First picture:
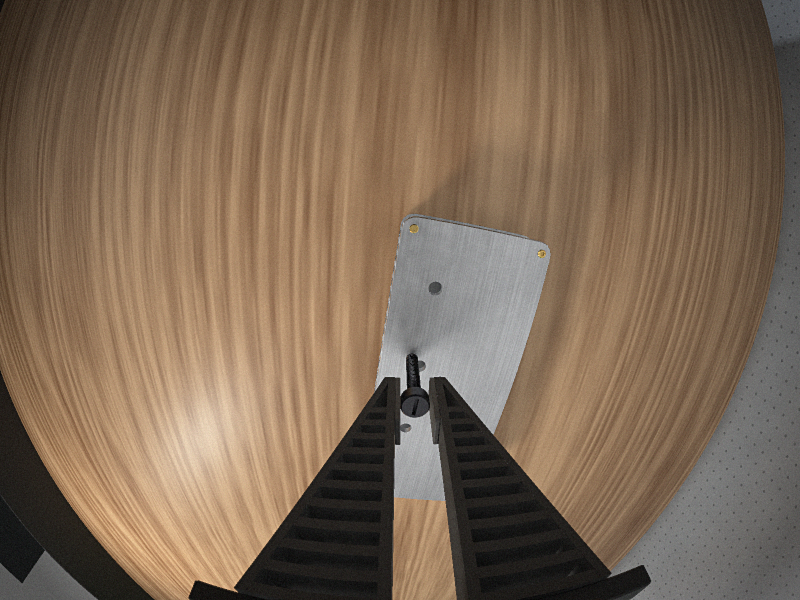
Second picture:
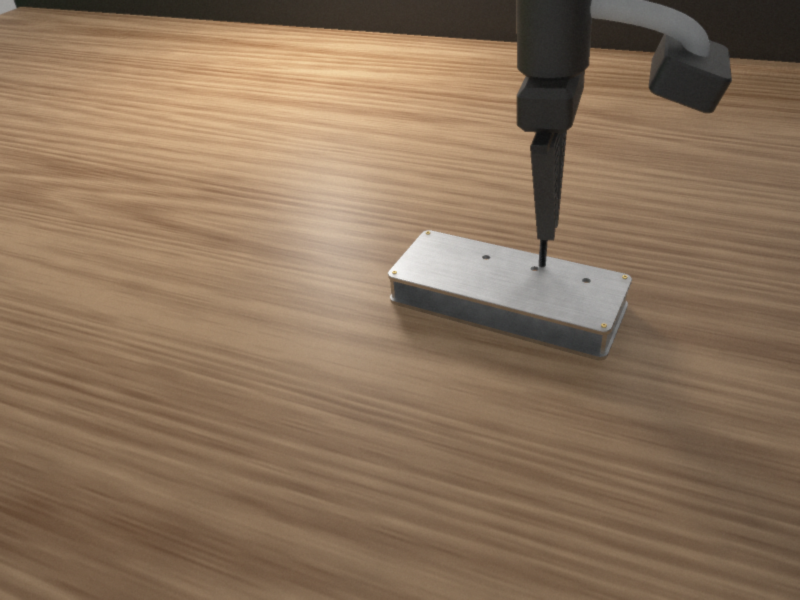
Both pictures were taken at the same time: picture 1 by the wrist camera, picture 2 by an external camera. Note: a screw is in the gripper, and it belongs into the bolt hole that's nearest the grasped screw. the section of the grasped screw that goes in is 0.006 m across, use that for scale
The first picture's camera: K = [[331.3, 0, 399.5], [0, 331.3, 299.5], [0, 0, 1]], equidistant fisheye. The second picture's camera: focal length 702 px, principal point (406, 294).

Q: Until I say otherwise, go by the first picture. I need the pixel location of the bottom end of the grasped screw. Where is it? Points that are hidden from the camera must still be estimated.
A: (411, 358)
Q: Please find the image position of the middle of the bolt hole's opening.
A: (419, 366)
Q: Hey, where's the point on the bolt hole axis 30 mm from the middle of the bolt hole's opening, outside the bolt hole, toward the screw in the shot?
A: (423, 400)
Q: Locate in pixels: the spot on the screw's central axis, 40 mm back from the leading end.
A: (415, 406)
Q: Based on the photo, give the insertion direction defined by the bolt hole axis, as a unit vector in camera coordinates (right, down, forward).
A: [0.00, -0.30, 0.95]
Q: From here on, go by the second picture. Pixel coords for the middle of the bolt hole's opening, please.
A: (534, 268)
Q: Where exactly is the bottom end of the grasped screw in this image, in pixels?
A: (542, 265)
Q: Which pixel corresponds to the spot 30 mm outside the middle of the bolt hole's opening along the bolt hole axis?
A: (536, 236)
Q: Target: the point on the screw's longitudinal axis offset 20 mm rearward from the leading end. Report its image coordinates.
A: (543, 244)
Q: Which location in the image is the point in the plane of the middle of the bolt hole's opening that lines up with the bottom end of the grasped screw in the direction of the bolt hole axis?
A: (542, 266)
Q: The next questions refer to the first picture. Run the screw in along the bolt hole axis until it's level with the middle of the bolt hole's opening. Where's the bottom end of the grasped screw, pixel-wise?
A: (411, 357)
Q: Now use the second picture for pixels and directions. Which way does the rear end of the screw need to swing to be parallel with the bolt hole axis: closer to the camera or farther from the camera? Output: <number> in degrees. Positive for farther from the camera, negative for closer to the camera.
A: 0
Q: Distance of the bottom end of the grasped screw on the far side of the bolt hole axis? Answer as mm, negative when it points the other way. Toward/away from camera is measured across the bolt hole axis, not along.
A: 3.2
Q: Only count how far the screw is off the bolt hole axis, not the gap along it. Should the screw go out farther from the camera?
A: No
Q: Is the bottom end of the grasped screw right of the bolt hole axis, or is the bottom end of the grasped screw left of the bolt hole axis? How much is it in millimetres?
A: Right, 5.4 mm
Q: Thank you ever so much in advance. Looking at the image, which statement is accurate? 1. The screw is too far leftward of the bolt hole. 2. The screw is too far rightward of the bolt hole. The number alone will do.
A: 2
